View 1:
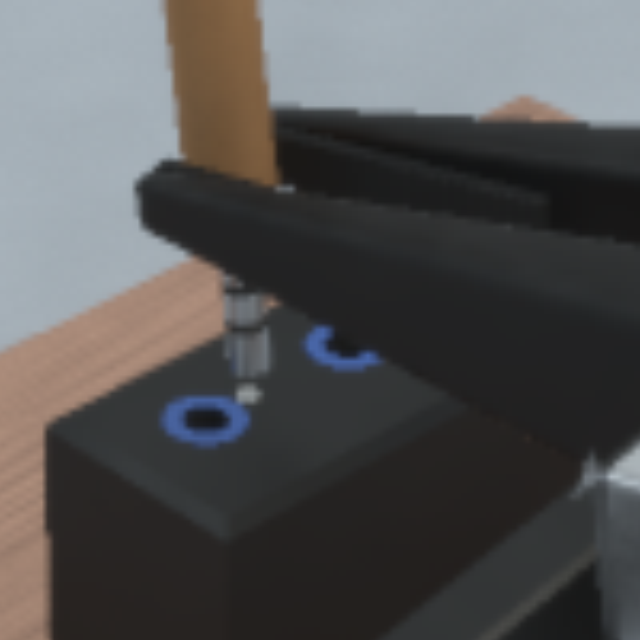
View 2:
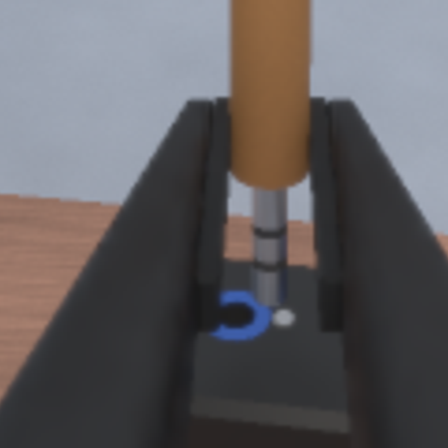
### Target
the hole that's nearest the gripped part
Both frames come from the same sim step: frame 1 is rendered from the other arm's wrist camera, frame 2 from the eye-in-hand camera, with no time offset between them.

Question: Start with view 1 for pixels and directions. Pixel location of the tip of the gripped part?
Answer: (252, 371)

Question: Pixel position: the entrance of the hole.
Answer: (205, 419)

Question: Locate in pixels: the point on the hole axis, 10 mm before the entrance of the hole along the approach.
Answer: (204, 314)

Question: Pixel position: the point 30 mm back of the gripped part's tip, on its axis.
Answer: (214, 33)

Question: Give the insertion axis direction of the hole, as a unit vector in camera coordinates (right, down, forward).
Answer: [0.04, 0.92, 0.38]

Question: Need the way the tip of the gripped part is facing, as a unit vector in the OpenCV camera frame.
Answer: [0.12, 0.94, 0.30]

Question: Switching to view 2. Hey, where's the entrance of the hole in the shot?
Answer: (235, 315)

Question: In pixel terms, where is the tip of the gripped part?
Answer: (269, 300)

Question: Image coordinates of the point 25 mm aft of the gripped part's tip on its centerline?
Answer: (270, 61)

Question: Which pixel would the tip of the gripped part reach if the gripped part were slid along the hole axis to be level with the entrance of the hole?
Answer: (269, 331)

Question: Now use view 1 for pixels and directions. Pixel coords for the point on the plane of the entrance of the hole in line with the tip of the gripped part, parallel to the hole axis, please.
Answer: (252, 411)

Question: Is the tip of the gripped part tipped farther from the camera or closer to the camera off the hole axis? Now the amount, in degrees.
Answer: Closer, 4.2°

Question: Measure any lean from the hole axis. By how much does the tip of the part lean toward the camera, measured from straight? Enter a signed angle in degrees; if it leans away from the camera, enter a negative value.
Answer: 4.2°

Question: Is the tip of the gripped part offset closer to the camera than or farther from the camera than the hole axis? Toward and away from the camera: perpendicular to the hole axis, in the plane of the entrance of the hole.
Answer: Farther

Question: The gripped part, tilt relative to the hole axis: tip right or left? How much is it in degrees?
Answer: Right, 5.4°

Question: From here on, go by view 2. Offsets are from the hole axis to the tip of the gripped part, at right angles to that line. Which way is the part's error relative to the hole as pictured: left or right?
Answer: Right
